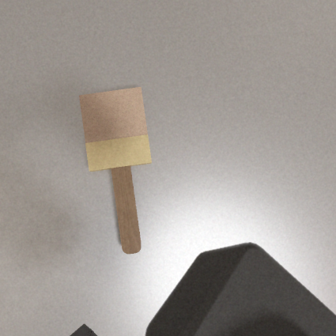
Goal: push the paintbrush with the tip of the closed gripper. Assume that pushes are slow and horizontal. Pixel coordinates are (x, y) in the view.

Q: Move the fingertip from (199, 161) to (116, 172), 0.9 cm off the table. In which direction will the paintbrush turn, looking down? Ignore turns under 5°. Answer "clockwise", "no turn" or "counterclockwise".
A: clockwise

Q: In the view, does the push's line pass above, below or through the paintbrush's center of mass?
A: Below it

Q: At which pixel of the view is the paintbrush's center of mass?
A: (119, 155)
